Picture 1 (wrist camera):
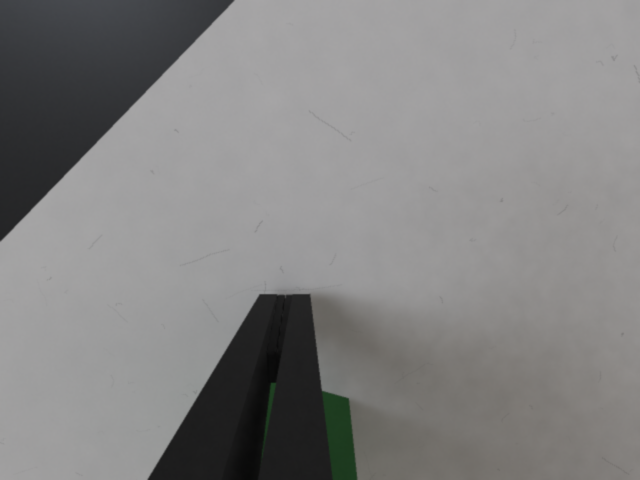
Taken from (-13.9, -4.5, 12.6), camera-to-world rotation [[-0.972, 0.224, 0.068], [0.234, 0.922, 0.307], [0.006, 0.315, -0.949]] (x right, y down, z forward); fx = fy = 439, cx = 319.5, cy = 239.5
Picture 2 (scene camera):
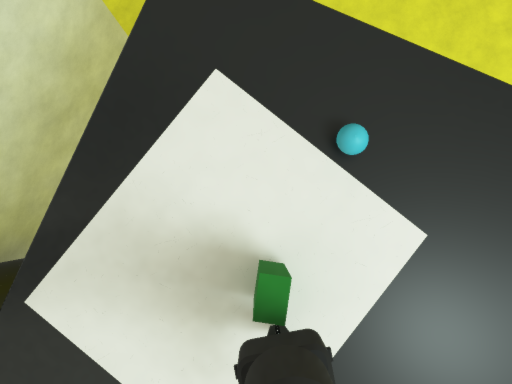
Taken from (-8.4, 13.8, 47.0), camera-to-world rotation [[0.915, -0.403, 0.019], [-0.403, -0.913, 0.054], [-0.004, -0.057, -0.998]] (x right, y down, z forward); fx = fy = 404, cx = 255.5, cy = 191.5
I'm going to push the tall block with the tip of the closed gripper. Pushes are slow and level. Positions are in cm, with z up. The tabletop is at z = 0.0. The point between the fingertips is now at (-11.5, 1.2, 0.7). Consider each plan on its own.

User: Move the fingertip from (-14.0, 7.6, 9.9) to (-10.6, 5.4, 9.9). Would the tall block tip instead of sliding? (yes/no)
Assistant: yes

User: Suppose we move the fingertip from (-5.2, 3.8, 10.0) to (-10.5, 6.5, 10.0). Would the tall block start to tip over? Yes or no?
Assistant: Yes

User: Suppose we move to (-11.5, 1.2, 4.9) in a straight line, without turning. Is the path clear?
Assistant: Yes.

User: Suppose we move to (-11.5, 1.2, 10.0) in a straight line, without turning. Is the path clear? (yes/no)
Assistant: yes

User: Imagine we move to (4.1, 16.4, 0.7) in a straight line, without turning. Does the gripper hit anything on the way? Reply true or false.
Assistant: true

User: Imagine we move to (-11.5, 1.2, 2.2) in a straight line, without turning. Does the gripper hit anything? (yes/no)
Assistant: no
